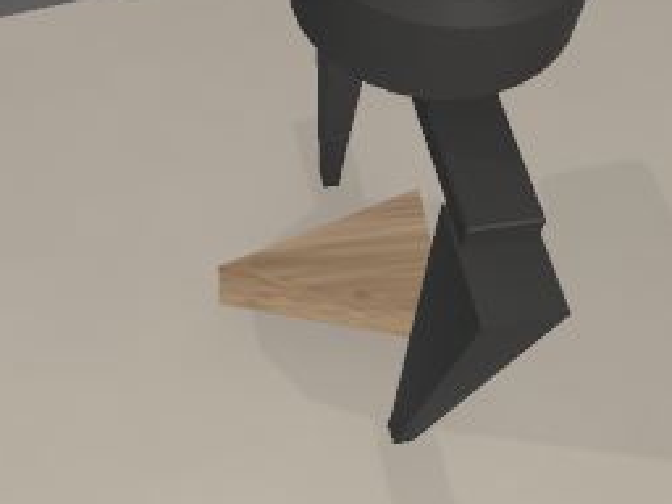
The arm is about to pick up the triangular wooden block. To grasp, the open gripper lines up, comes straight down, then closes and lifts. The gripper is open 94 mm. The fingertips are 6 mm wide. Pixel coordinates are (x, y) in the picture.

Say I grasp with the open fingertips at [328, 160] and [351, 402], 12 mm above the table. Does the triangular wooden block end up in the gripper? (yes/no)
yes
